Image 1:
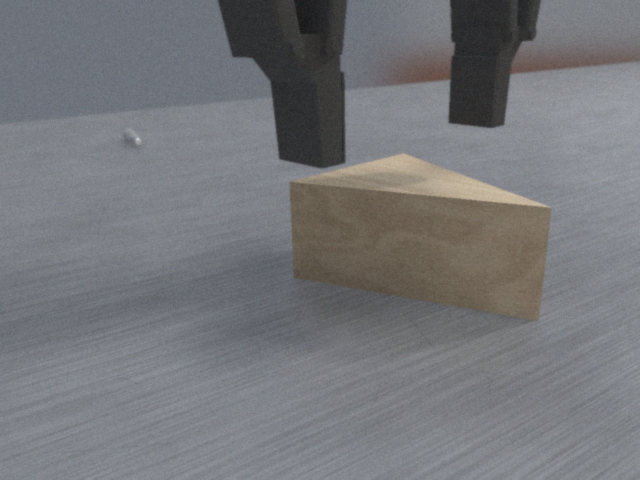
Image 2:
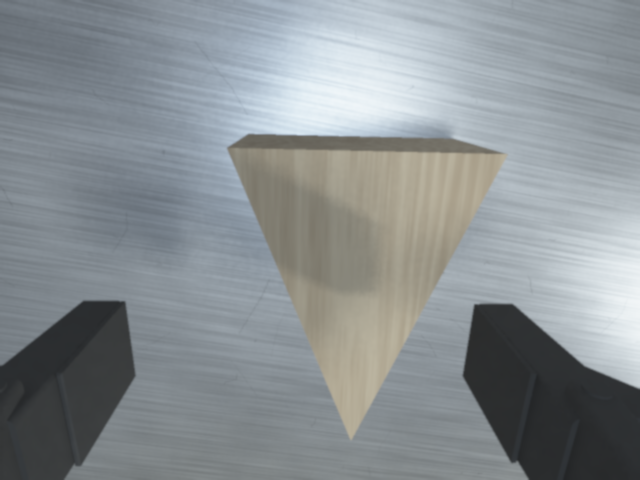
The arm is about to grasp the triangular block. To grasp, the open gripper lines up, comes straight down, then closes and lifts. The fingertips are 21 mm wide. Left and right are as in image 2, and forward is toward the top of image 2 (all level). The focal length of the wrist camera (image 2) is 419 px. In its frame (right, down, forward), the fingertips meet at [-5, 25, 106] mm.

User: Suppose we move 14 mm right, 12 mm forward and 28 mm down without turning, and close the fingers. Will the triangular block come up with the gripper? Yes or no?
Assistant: Yes
